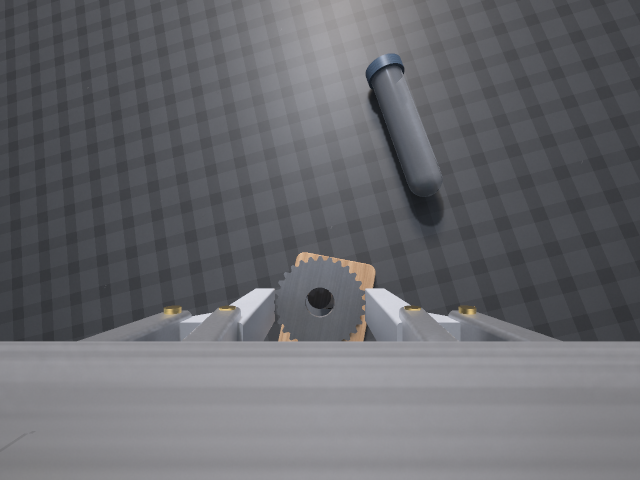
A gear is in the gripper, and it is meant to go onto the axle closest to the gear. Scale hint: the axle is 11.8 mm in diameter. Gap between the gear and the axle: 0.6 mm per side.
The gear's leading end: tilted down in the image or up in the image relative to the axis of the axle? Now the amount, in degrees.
Up, 2°
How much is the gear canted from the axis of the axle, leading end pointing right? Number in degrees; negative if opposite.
-7
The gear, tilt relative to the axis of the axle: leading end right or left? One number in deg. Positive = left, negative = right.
+7
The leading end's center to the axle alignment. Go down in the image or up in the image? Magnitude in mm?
Up, 2.7 mm
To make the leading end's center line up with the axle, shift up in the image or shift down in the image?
Up
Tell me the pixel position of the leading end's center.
(320, 301)
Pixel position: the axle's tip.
(319, 296)
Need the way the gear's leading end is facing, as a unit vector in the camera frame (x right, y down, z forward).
[0.00, 0.16, 0.99]
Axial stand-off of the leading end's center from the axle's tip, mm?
Hard to tell when looking along the axis: about 9 to 27 mm. A side view would settle it.
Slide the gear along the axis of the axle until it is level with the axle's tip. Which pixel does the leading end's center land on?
(322, 302)
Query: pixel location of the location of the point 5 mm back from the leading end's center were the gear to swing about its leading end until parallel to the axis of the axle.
(318, 301)
